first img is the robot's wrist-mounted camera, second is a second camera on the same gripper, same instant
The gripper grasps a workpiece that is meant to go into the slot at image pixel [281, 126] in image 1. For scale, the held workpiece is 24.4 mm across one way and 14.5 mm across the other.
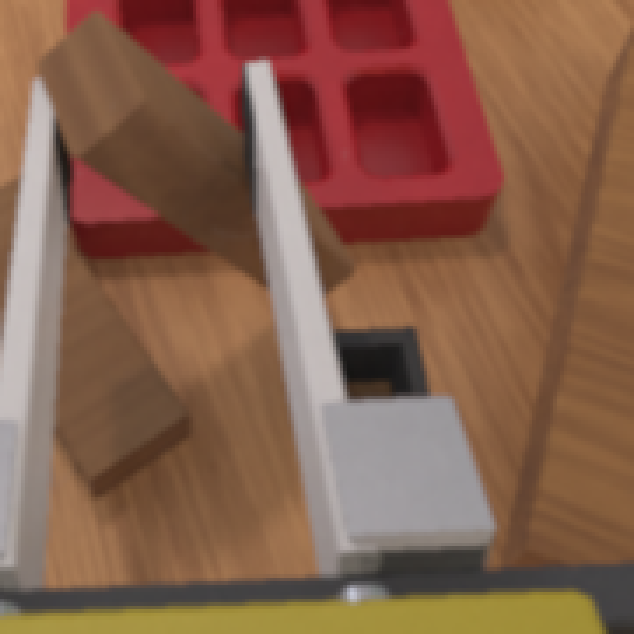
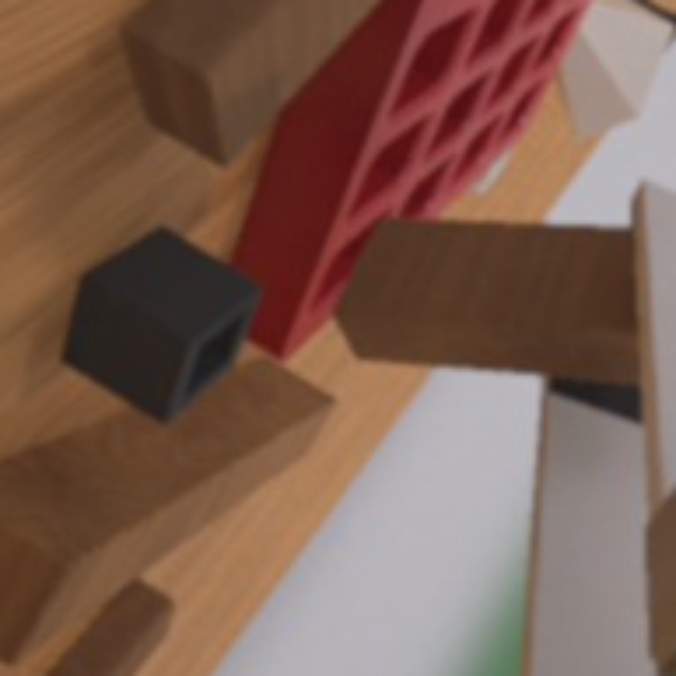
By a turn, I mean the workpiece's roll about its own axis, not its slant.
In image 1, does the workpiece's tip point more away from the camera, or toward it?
Away
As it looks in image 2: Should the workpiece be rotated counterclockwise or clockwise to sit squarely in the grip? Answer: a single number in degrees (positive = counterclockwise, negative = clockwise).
-20
